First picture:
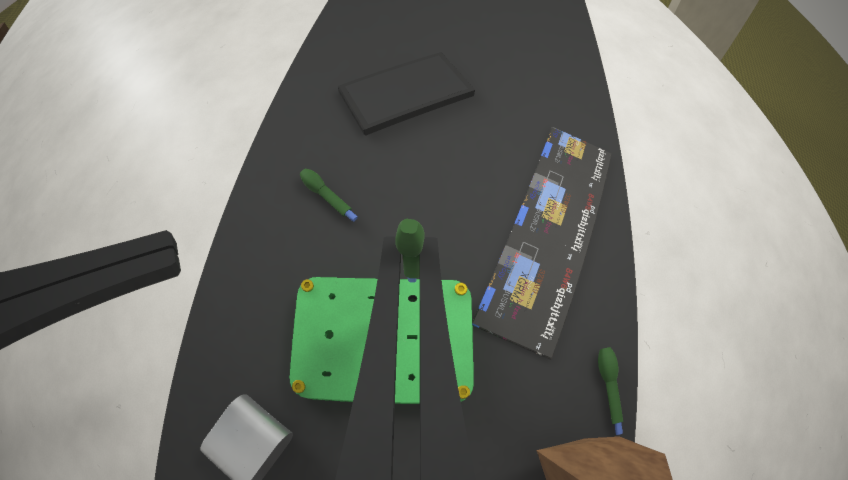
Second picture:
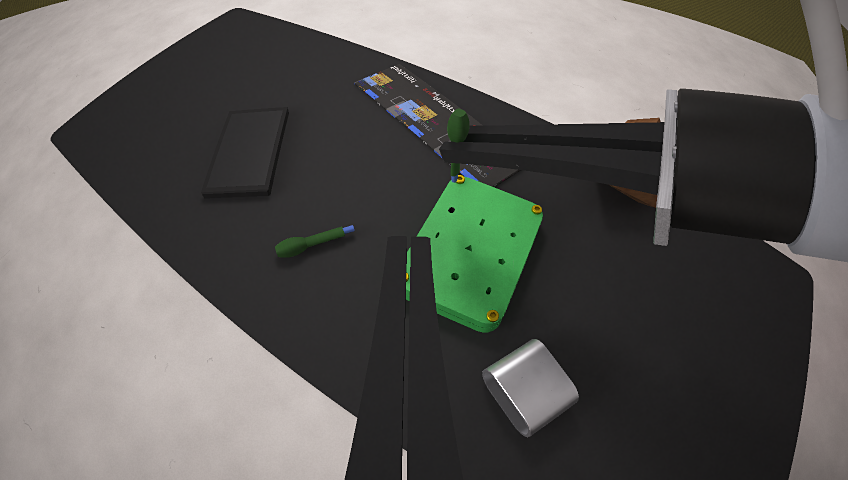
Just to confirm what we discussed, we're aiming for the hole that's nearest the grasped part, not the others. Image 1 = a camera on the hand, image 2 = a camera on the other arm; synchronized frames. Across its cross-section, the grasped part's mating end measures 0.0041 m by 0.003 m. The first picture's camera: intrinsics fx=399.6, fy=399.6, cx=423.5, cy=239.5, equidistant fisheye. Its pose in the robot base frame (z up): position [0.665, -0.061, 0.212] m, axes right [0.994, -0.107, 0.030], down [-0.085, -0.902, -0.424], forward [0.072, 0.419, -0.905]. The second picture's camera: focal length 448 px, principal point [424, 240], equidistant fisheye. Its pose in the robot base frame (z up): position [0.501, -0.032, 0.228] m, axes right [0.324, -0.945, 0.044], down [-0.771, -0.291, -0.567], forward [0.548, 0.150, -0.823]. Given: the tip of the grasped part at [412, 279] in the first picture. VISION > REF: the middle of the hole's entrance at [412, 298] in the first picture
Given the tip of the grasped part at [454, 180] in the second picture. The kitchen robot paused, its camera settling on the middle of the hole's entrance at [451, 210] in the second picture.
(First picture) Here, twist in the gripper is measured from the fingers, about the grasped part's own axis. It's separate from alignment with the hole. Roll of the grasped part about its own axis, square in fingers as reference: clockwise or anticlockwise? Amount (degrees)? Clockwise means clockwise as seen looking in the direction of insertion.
Hard to tell from this view: probably between 33 degrees clockwise and 2 degrees clockwise. A closer look or another angle would help.
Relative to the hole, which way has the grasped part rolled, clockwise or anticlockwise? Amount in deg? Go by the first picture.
Can't tell exactly from this view: probably between 12 degrees clockwise and 19 degrees anticlockwise. I'd look again from closer, or from another side.
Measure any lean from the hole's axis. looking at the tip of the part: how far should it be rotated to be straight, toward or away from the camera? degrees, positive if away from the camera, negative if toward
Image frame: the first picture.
+2°
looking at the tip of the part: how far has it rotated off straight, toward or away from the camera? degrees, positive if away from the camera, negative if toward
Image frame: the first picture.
-2°
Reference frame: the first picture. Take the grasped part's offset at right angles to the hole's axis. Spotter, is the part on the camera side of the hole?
No
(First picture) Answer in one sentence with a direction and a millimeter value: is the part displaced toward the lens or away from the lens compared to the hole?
It is displaced 0.8 mm away from the lens.
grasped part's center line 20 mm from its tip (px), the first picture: [411, 261]
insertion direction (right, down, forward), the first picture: [-0.03, 0.42, 0.91]
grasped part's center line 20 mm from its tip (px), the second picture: [456, 155]
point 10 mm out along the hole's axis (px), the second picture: [453, 199]
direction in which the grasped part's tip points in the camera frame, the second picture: [0.00, 0.56, 0.83]
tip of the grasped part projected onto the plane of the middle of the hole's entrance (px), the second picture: [450, 209]
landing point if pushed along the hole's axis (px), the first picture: [412, 296]
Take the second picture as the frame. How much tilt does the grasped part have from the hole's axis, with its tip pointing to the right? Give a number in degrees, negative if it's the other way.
3
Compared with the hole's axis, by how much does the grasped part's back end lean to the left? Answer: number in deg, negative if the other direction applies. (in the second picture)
3
